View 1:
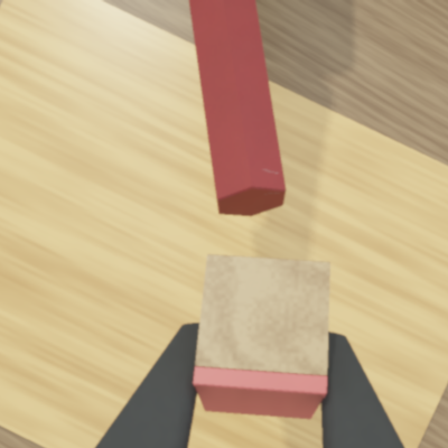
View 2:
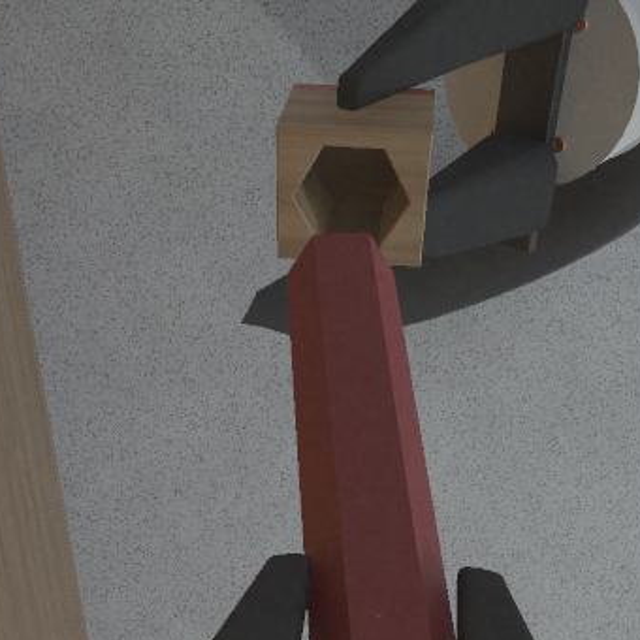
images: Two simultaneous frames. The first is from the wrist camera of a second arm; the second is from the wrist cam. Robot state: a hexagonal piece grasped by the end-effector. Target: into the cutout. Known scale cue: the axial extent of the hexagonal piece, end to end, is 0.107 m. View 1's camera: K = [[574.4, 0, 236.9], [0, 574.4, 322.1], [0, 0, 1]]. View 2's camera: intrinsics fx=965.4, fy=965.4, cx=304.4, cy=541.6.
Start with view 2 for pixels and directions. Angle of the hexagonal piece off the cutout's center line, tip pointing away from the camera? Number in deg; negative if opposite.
-11
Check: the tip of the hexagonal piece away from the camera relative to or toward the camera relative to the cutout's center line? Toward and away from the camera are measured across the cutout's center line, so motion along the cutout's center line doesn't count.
Away
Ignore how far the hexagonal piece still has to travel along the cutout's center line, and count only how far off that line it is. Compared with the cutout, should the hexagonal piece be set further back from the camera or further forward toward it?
Further forward
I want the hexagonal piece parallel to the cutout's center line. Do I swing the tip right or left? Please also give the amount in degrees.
Right, 11°
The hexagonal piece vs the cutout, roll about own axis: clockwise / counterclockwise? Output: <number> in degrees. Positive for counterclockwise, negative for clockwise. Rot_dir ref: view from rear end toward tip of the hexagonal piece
0
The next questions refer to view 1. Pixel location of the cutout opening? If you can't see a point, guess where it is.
(266, 283)
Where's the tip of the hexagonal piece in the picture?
(251, 203)
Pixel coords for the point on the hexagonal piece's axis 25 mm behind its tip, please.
(239, 124)
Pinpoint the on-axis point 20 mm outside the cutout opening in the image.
(271, 220)
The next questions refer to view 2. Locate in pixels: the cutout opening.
(351, 199)
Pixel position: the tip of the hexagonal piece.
(339, 272)
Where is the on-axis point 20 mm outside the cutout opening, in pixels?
(343, 234)
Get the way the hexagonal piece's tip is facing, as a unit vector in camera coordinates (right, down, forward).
[-0.05, -0.79, 0.60]
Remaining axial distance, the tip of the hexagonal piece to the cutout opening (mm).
25.2 mm
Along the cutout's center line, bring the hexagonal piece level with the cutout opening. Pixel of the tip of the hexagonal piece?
(349, 225)
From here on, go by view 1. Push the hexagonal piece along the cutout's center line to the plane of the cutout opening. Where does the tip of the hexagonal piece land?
(244, 282)
